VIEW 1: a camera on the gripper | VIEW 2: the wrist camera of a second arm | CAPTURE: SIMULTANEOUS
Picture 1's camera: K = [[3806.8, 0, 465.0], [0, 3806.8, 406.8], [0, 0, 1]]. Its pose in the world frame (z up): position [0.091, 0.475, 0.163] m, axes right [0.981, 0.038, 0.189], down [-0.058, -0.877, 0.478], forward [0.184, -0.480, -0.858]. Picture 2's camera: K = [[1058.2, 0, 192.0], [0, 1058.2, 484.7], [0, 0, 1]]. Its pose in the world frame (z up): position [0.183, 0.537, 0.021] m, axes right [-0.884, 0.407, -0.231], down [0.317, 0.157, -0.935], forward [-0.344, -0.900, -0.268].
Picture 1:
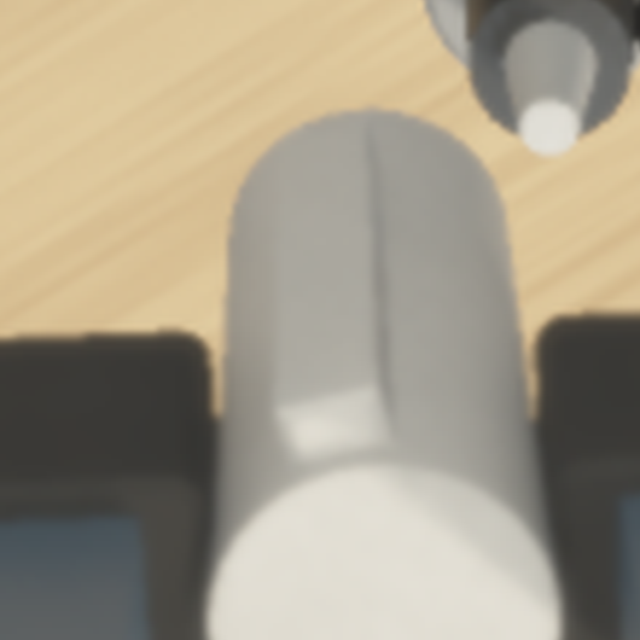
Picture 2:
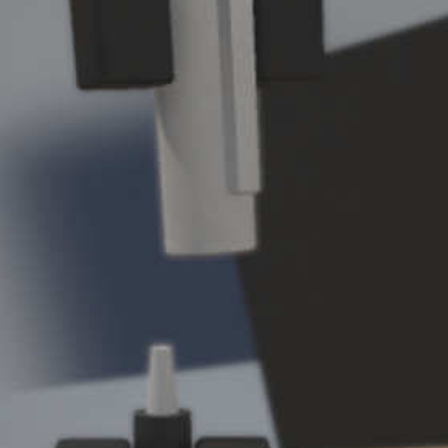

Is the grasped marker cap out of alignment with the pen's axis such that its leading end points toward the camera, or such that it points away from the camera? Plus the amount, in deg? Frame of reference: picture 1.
0 degrees

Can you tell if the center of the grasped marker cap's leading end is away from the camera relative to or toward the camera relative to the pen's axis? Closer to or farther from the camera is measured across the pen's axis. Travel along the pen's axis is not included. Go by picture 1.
away

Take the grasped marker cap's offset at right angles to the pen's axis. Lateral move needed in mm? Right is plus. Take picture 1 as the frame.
8.1 mm

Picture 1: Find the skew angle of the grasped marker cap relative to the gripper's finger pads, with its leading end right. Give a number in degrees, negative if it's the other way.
0

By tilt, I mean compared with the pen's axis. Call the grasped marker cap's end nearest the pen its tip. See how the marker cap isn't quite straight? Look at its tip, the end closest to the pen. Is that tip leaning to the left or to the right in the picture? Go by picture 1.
Left
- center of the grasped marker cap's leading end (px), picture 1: x=368, y=238
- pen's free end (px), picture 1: x=549, y=128
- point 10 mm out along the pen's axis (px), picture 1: x=548, y=204
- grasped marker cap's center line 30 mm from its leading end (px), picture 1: x=380, y=532
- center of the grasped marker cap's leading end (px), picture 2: x=210, y=251
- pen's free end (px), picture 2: x=161, y=347
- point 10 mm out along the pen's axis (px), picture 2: x=160, y=274
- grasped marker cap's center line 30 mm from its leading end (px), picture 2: x=197, y=20
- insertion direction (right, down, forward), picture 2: [0.01, 0.97, 0.25]
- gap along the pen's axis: 13.0 mm
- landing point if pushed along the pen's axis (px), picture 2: x=211, y=343
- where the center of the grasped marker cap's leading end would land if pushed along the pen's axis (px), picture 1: x=381, y=137

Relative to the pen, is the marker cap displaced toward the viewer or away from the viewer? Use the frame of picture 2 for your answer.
Away from the viewer

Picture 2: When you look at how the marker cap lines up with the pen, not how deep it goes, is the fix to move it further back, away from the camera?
No

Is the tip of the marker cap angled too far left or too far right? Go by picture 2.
Too far right

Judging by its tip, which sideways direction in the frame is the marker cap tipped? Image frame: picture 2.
Right

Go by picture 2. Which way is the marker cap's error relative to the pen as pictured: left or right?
Right

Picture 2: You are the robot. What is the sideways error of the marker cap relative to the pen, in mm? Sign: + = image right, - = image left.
+7.1 mm
